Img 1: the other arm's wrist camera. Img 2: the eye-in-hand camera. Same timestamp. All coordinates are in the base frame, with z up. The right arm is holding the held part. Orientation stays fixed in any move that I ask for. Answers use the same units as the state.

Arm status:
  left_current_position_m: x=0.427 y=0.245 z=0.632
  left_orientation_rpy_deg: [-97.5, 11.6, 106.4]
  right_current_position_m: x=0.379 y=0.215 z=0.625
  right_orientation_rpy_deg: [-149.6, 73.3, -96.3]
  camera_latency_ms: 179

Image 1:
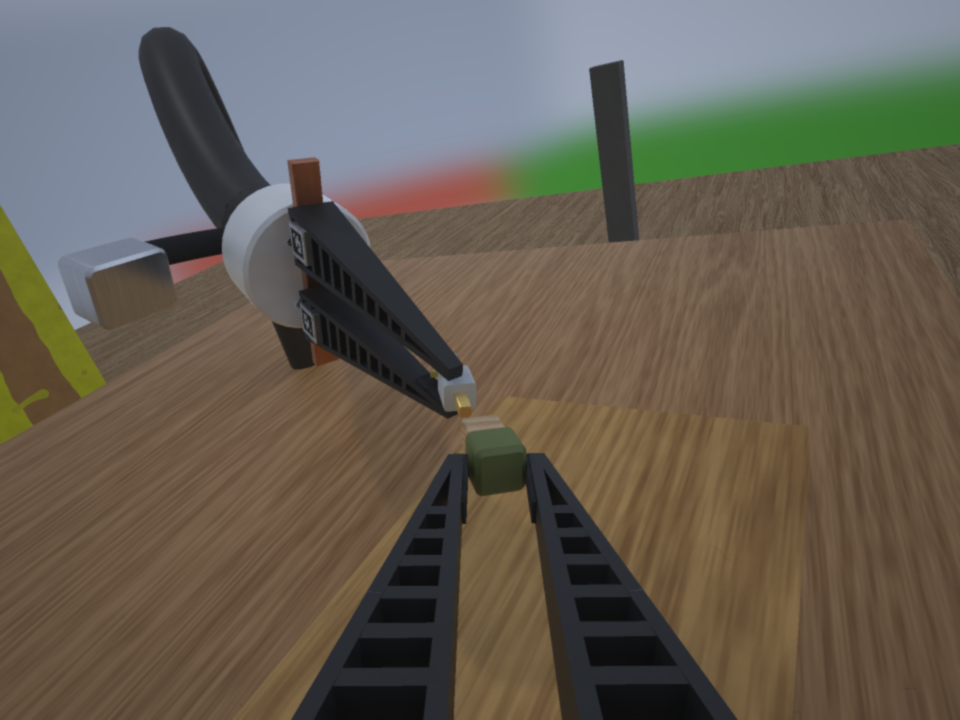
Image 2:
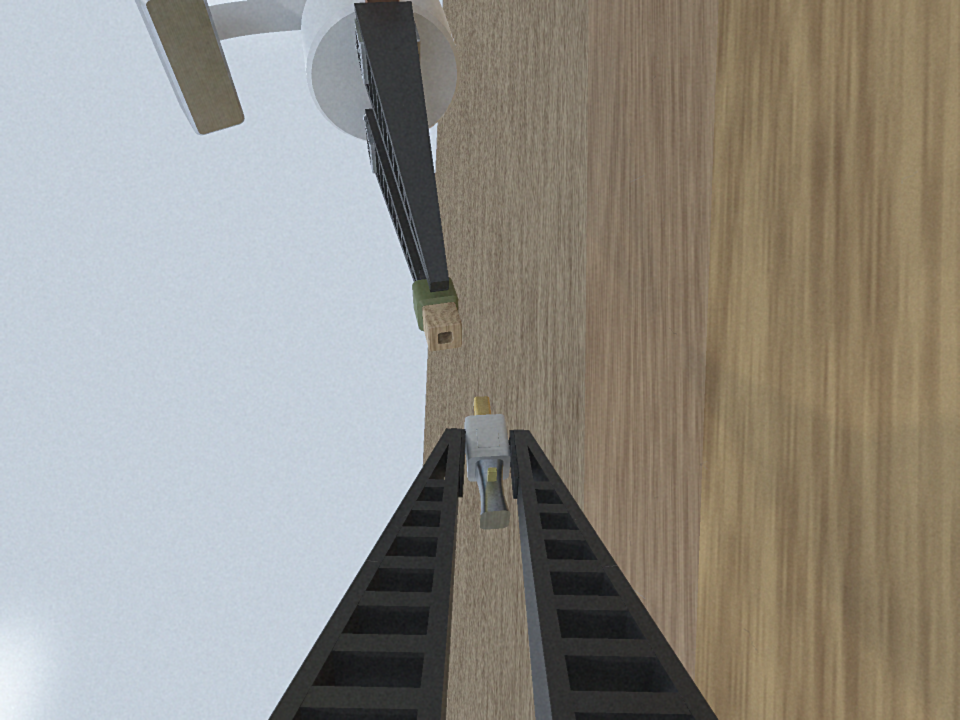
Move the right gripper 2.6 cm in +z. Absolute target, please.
x=0.379 y=0.215 z=0.651
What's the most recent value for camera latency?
179 ms
